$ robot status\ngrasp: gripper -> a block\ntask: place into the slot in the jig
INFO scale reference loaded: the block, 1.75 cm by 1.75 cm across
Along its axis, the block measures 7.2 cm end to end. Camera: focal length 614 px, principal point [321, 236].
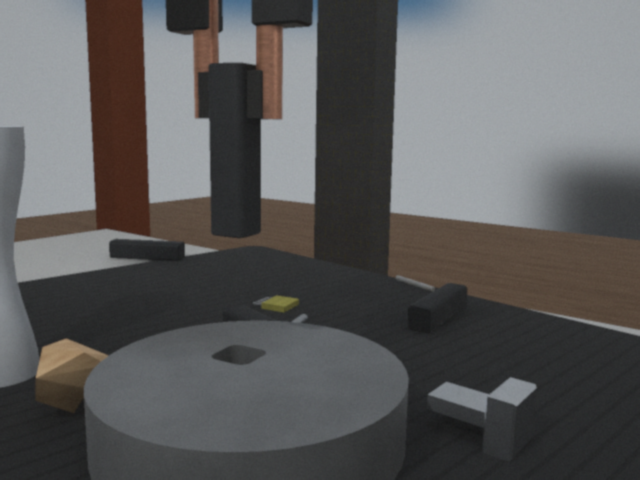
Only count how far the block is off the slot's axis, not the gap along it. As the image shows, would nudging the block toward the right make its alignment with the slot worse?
No
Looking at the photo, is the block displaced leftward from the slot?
Yes
